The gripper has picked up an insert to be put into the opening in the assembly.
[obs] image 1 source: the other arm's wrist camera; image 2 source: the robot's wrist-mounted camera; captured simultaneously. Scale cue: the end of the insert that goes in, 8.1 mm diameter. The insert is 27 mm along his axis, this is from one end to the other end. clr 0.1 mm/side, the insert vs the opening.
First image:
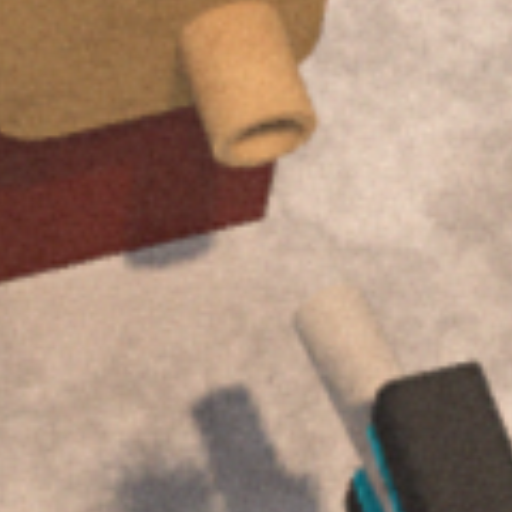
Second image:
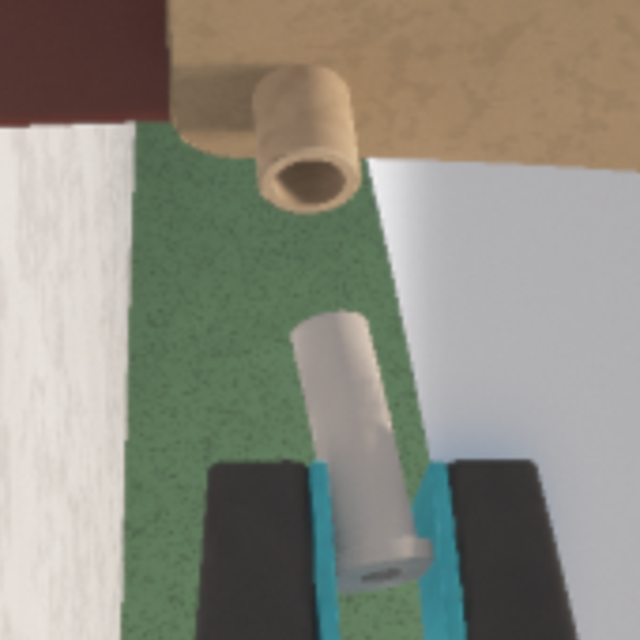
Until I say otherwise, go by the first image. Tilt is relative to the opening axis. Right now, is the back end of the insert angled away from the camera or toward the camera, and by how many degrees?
Toward the camera, 6 degrees
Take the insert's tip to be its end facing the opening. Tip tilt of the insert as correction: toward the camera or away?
As correction, the tip should be tilted 6° toward the camera.
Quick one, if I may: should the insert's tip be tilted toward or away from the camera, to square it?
Toward
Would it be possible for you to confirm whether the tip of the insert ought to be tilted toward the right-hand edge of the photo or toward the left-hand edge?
It ought to be tilted toward the right-hand edge.
